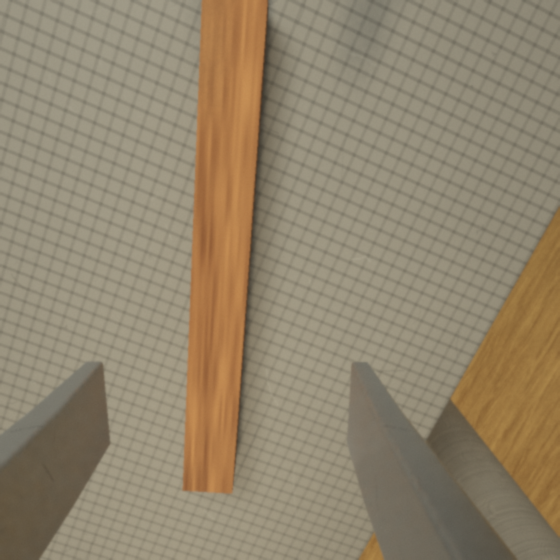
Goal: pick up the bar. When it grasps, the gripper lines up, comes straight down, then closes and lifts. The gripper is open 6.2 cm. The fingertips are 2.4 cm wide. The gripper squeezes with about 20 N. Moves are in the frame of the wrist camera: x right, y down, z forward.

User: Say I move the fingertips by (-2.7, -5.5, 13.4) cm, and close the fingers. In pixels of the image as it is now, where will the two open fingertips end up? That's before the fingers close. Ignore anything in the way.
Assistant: (152, 238) and (263, 239)

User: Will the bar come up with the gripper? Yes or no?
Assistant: Yes

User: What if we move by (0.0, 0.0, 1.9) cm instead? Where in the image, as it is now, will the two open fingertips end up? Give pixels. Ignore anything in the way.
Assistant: (132, 386) and (339, 386)

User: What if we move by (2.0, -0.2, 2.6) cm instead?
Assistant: (204, 375) and (399, 375)
